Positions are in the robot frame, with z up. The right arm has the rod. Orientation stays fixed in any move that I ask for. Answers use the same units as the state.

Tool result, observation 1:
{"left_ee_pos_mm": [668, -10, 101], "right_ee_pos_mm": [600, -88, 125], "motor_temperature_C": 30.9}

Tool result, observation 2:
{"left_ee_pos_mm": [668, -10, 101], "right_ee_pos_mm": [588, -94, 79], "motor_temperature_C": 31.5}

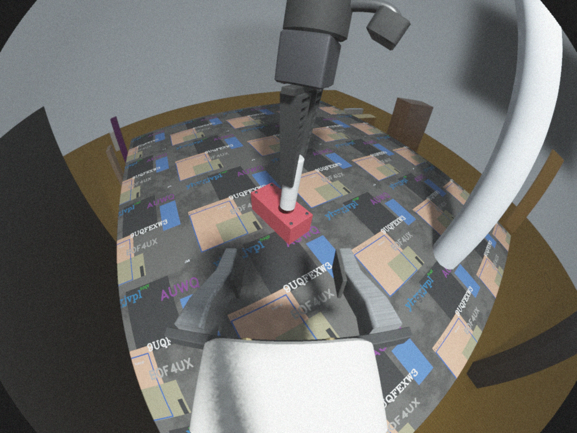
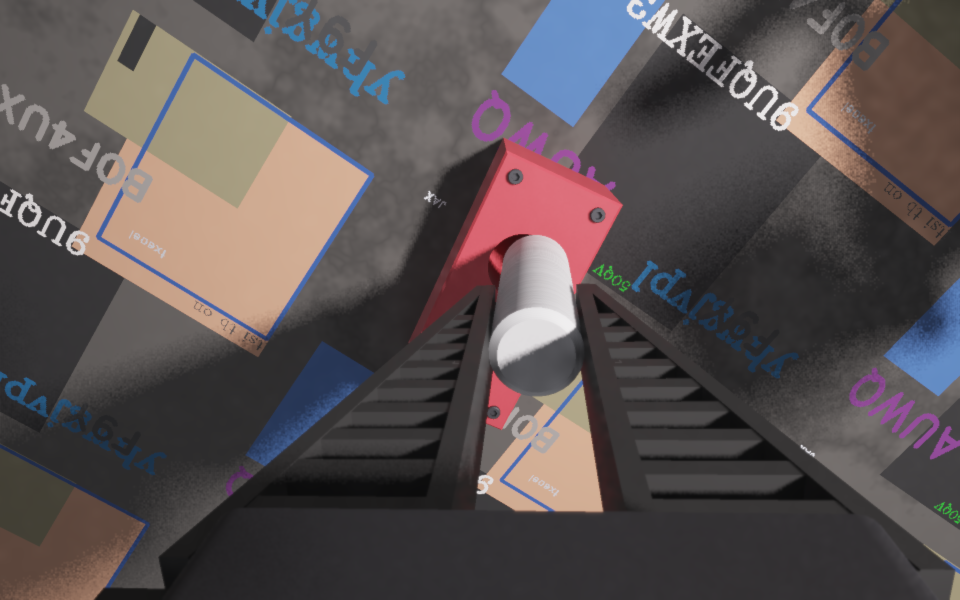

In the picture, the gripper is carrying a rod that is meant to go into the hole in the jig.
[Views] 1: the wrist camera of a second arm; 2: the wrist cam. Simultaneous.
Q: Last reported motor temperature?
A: 31.5 C
